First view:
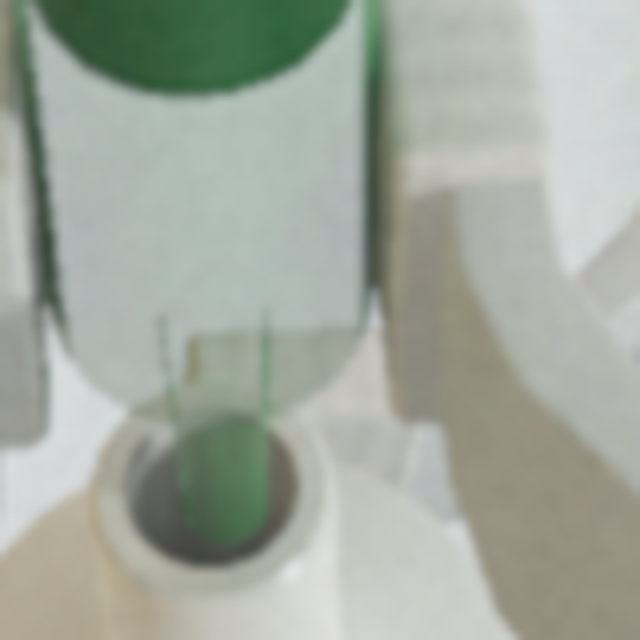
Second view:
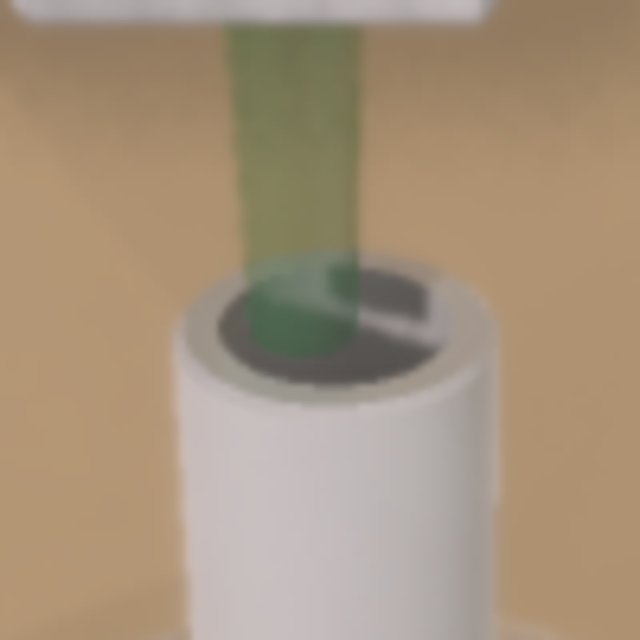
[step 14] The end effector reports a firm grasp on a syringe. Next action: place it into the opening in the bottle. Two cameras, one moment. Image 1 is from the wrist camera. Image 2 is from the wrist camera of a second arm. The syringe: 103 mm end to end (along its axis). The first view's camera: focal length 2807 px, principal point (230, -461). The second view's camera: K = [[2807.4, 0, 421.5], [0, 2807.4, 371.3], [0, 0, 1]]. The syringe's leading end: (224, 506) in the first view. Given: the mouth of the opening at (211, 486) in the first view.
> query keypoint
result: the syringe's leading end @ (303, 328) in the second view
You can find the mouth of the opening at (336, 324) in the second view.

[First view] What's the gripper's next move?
It's lined up and straight, so push it straight in.
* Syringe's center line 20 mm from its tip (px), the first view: (211, 275)
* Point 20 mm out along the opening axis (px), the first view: (193, 255)
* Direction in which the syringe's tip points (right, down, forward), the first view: [0.03, 0.75, 0.67]
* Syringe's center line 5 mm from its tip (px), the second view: (299, 211)
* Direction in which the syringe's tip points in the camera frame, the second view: [0.01, 0.85, 0.53]
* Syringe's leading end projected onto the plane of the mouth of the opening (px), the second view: (303, 332)
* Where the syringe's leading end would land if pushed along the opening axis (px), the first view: (224, 507)
